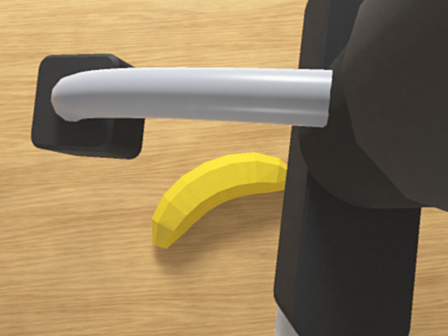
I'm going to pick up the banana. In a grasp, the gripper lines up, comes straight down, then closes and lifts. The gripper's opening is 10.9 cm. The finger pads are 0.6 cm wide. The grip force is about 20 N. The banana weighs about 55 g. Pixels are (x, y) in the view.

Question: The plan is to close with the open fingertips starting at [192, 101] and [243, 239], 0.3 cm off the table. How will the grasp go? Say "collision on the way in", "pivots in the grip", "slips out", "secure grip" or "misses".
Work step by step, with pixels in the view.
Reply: Way in: clear.
The fingers overlap it by 2.4 cm from their tips.
Width at the pads: 3.1 cm
Once gripped, the pads press on it head-on.
Weight: about 55 g
Center of mass: [216, 189], 0.8 cm horizontally from the middle of where it's gripped
The pads can hold that.
Answer: secure grip
